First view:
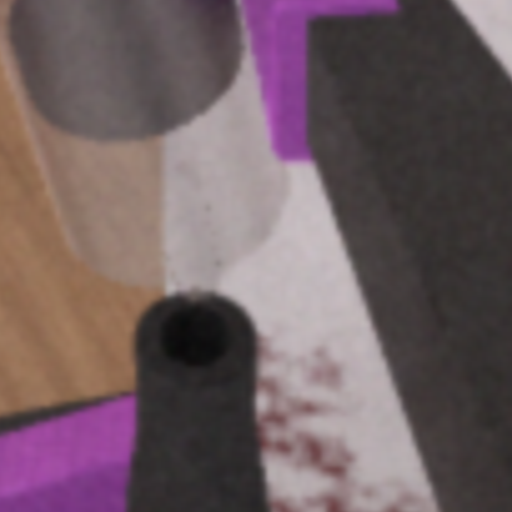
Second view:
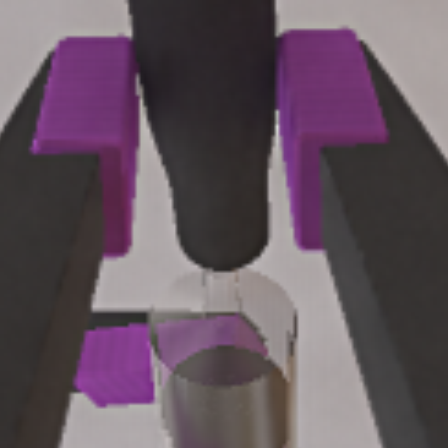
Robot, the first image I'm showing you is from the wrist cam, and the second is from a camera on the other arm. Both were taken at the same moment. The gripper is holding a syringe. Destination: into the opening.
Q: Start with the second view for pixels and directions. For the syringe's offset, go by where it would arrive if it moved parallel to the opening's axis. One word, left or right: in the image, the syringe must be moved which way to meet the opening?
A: right

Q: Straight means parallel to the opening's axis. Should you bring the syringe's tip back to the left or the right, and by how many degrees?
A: The left, 2°

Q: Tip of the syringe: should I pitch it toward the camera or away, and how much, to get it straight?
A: Toward, 10°

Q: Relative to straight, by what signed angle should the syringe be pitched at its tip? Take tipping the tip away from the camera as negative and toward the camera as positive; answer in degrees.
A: +10°
